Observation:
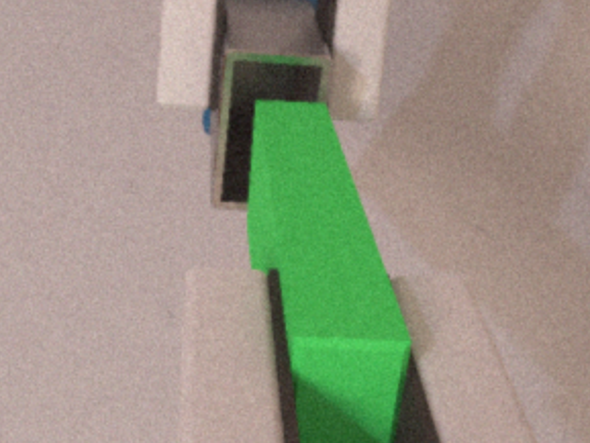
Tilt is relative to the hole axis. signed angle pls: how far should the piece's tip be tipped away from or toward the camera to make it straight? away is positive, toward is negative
-2°
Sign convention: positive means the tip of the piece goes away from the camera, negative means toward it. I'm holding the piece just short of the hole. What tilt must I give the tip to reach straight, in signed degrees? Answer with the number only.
-2
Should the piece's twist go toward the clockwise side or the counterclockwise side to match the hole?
clockwise
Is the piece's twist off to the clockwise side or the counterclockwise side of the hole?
counterclockwise
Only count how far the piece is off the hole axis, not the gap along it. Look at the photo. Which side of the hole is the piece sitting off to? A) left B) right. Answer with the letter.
B
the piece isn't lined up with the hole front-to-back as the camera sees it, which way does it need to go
forward, toward the camera
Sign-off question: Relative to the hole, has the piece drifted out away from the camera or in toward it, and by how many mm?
Out away from the camera, 4.7 mm
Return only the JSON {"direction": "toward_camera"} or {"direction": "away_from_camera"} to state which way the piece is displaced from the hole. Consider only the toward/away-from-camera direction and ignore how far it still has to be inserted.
{"direction": "away_from_camera"}
